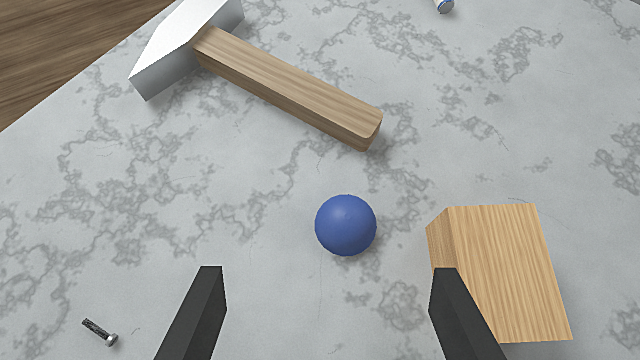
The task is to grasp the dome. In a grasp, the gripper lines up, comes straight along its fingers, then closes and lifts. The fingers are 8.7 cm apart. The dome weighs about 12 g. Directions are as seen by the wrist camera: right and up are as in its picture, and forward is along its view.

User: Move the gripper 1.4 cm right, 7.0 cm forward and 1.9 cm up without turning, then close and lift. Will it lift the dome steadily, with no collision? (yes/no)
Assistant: no

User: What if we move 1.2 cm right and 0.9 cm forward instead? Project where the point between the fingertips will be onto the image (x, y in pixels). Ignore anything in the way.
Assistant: (353, 281)

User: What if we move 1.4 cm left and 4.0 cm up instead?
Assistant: (295, 194)

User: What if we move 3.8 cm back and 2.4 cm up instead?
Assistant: (330, 247)
